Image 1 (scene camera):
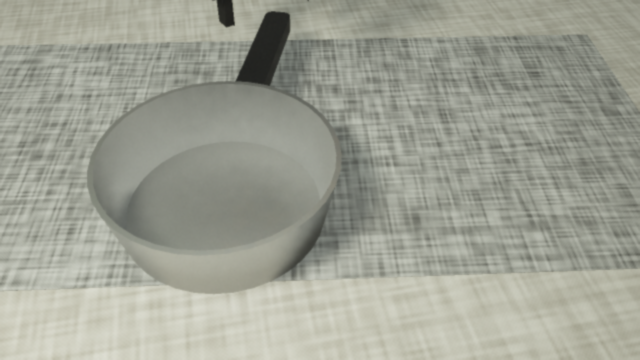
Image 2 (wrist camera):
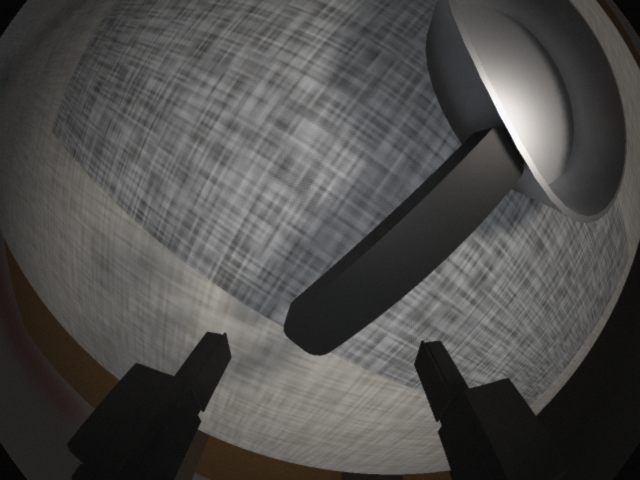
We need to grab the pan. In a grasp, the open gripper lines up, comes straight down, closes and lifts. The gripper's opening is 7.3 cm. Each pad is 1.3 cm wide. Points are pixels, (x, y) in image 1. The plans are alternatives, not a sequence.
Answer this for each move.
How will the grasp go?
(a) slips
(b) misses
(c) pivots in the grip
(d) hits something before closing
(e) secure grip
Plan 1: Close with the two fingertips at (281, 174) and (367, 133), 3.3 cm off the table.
c
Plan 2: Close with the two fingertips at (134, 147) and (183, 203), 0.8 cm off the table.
c
